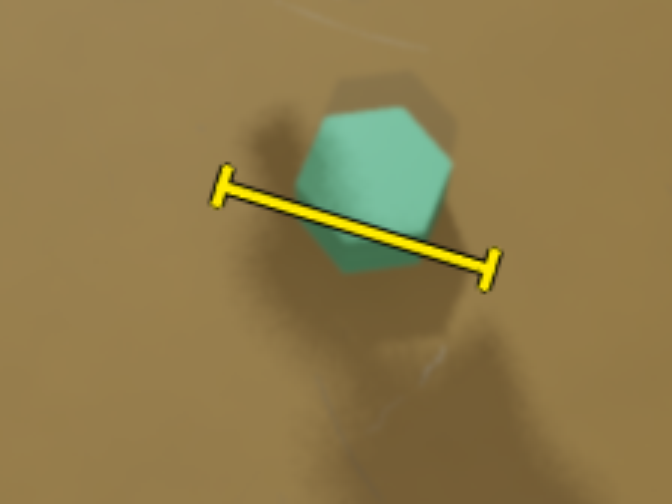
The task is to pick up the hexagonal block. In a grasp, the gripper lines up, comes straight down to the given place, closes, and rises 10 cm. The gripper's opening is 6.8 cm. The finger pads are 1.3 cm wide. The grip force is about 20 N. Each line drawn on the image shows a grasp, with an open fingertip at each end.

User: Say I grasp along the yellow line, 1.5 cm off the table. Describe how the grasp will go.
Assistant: It's held firmly, and lifts cleanly.
